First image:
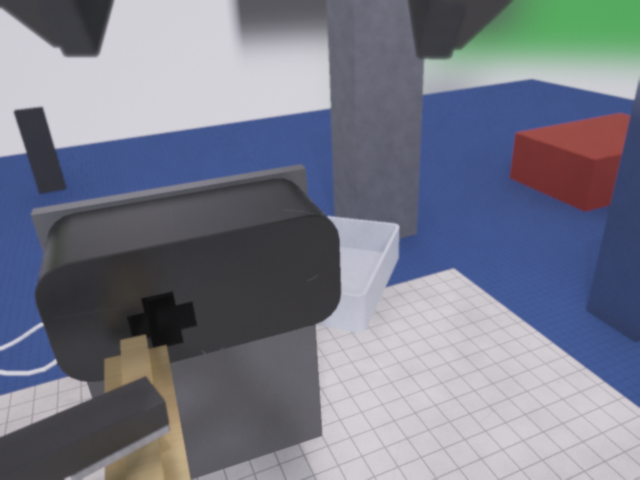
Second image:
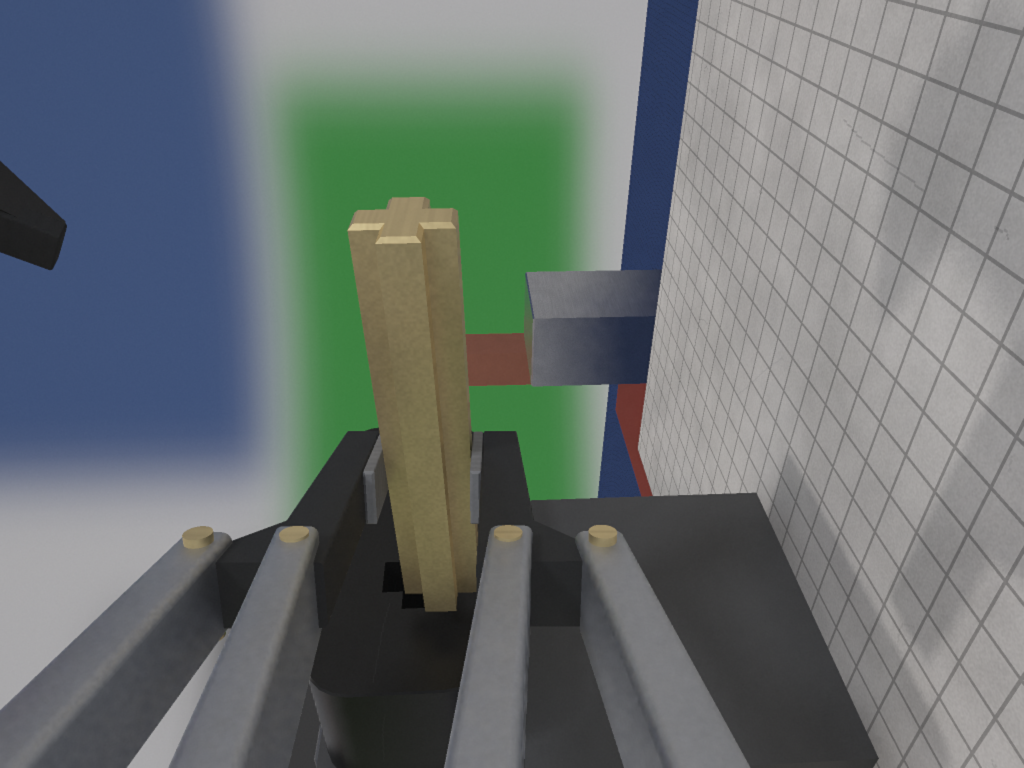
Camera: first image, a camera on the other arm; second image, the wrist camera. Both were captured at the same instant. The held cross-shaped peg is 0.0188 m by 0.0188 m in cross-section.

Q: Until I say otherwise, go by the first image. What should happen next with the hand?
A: Turn the held cross-shaped peg 2 deg counterclockwise, as seen from its back end. Shift the held cross-shaped peg 0.94 cm right and 0.71 cm to the near side. Then guide it straight in.
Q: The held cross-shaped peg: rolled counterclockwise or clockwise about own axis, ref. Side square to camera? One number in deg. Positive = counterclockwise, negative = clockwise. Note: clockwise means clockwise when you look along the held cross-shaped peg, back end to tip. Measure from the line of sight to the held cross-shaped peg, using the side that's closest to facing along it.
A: 5
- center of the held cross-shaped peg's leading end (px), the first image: [137, 360]
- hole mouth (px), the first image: [163, 321]
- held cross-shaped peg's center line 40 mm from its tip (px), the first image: [146, 451]
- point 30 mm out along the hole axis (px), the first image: [173, 378]
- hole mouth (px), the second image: [422, 575]
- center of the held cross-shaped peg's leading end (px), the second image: [443, 582]
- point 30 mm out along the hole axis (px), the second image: [415, 498]
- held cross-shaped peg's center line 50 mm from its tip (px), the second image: [427, 435]
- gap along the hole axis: 0.90 cm
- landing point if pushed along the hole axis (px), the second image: [444, 604]
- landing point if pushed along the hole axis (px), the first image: [136, 343]
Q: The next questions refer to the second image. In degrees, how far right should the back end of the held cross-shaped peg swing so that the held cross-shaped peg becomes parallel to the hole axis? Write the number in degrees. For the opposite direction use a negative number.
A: 1
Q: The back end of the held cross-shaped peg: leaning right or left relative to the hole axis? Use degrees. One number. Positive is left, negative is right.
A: 1
